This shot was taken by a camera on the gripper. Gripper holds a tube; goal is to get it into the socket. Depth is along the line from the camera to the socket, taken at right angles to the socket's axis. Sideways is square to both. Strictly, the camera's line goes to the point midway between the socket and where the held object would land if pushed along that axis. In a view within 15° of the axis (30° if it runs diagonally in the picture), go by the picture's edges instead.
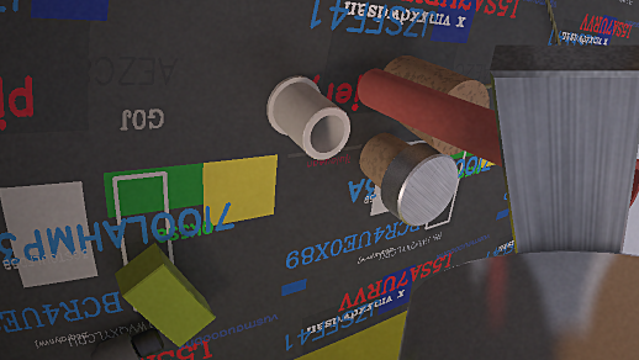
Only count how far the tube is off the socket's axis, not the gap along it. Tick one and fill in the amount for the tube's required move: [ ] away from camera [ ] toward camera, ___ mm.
Toward camera, 3.9 mm
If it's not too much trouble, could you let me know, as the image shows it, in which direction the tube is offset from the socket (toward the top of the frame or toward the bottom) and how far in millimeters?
Toward the top of the frame, 24.7 mm
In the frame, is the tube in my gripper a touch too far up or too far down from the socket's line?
up
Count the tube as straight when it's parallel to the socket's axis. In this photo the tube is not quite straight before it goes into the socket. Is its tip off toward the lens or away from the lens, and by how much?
Away from the lens, 5°
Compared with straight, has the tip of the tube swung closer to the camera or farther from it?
farther
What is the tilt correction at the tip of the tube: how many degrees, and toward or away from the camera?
5° toward the camera
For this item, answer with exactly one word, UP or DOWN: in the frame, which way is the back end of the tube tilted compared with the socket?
UP
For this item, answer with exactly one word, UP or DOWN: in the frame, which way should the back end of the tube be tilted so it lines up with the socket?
DOWN
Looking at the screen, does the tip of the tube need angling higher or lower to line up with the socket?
Higher
